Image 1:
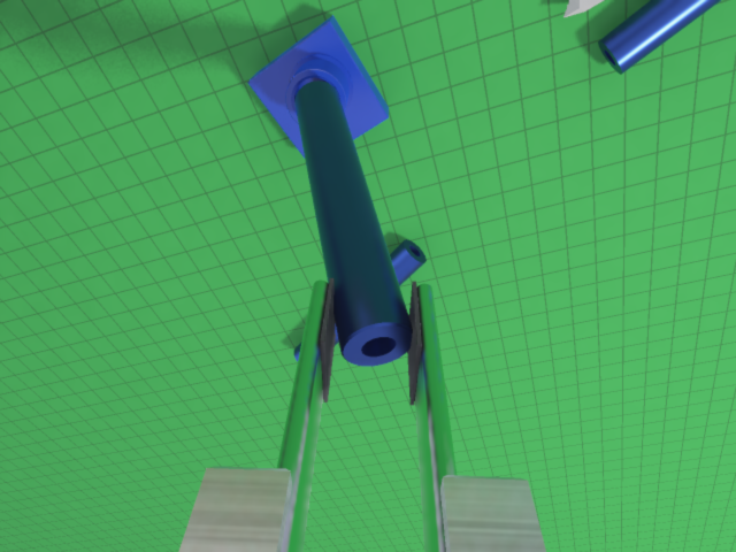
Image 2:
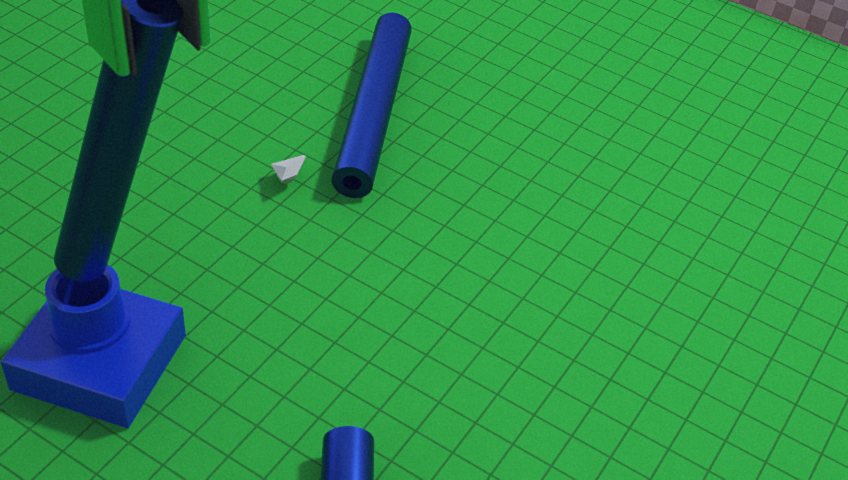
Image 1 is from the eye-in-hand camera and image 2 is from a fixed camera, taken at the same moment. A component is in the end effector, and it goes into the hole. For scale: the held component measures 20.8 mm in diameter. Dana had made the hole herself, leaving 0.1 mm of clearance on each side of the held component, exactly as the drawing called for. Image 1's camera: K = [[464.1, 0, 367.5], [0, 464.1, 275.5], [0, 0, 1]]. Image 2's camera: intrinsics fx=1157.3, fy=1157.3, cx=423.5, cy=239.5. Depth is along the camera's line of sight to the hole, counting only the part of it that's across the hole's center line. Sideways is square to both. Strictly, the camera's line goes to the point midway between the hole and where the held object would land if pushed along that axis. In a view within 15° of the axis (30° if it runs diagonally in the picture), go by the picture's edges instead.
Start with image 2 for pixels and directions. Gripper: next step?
Tilt the component's rear end 16° to the left and 7° further from the camera, pivoting on its tip. Shift the component 1.3 mm to the left and 3.1 mm nearer to the camera. Then slide it straight in.
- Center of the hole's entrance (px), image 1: (315, 101)
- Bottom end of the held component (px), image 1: (317, 102)
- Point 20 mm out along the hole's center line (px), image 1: (310, 114)
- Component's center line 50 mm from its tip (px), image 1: (333, 167)
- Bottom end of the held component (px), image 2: (80, 260)
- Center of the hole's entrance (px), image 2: (82, 284)
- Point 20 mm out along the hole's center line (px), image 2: (75, 250)
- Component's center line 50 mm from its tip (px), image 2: (103, 177)
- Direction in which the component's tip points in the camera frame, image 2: [-0.37, 0.63, 0.68]
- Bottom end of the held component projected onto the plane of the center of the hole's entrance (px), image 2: (84, 278)
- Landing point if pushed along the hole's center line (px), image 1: (320, 96)
